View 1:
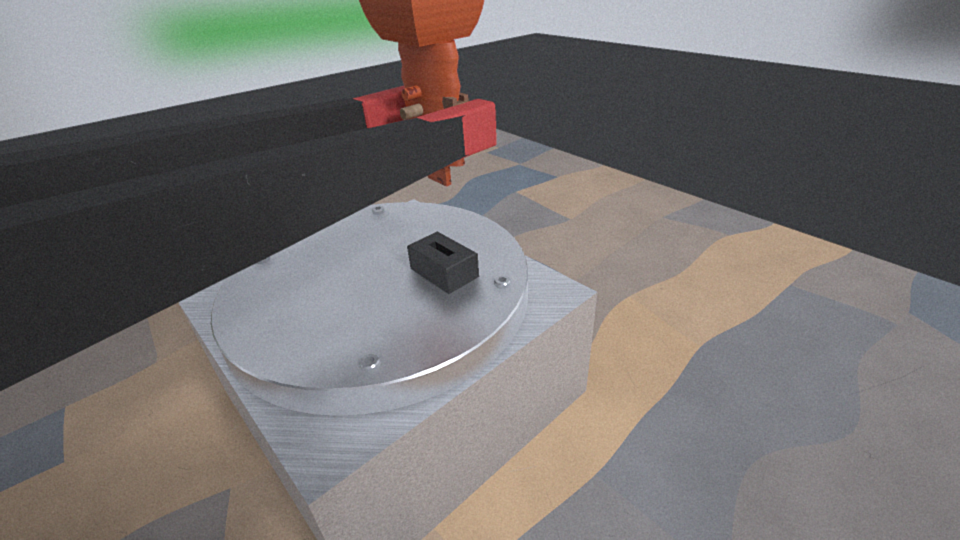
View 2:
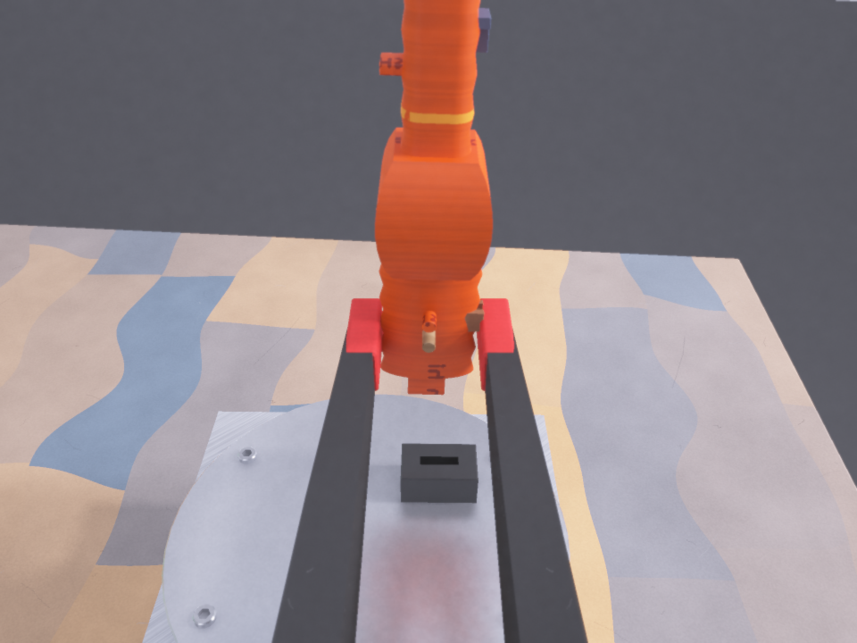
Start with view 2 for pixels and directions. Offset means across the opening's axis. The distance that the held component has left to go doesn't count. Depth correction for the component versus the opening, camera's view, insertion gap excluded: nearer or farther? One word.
nearer

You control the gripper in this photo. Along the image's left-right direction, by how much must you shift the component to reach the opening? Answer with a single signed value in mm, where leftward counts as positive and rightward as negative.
-3.9 mm

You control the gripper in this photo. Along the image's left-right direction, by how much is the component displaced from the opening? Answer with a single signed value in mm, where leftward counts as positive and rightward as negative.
+3.9 mm

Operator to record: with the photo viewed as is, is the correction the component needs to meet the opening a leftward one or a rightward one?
Rightward
